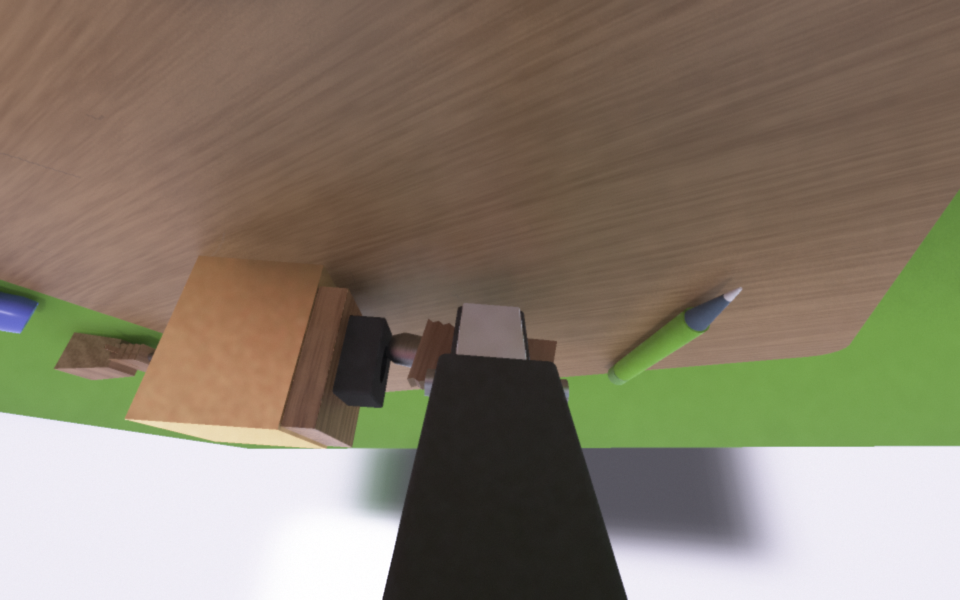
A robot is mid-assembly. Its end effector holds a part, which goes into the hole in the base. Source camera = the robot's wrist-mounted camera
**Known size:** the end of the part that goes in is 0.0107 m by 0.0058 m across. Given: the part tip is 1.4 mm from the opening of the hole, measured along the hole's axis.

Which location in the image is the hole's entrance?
(384, 363)
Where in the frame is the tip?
(390, 345)
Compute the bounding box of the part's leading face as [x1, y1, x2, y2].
[385, 334, 394, 356]
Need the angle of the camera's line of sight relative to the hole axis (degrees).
78°
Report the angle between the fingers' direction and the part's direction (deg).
79°
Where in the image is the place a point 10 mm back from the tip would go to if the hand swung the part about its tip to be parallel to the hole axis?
(422, 347)
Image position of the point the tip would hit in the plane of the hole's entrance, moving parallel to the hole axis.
(385, 345)
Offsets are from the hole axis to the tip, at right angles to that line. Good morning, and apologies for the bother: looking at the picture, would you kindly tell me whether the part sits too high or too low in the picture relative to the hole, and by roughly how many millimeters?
Too high, by 5.8 mm
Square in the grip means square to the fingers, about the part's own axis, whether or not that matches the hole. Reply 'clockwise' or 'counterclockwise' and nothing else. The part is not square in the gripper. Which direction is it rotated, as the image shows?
counterclockwise
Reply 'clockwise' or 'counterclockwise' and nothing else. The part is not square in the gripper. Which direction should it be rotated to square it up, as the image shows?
clockwise
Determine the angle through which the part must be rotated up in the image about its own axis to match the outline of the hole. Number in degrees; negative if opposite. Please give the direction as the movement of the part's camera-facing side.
-3
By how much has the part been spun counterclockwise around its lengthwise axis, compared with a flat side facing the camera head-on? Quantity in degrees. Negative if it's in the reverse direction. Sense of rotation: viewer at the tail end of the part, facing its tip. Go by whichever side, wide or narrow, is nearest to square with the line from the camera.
-21
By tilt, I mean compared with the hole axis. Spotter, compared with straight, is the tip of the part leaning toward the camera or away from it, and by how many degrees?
Away from the camera, 7°
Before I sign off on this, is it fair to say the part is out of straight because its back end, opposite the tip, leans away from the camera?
No
